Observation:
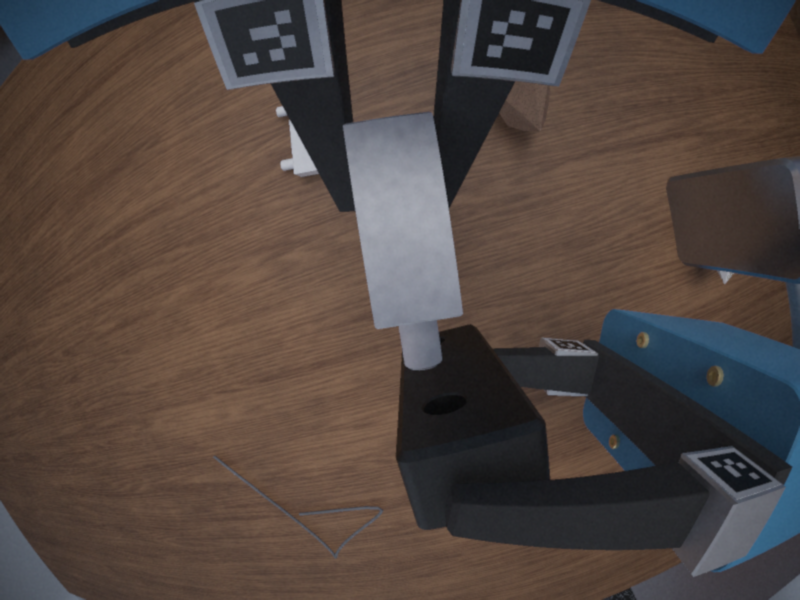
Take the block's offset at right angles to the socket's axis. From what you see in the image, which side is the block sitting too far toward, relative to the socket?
The left
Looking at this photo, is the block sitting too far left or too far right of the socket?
It's sitting too far left.
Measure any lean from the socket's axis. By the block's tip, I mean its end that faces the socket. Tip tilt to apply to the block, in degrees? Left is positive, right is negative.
-5°
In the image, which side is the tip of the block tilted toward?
Left
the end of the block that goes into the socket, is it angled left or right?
left
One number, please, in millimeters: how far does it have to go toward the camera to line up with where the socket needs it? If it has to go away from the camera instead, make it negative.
+8.8 mm
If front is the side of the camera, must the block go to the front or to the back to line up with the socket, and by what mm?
To the front, 8.8 mm.
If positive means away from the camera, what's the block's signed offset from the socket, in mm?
+8.8 mm
